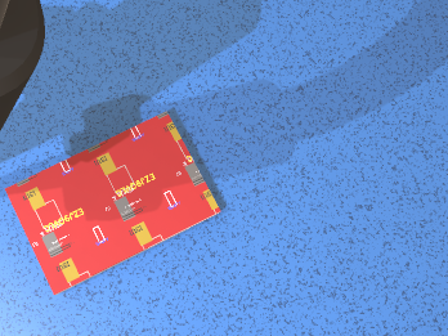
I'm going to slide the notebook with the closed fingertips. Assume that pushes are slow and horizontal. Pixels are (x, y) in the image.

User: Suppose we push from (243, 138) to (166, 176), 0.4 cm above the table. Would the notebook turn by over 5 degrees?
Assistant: No.
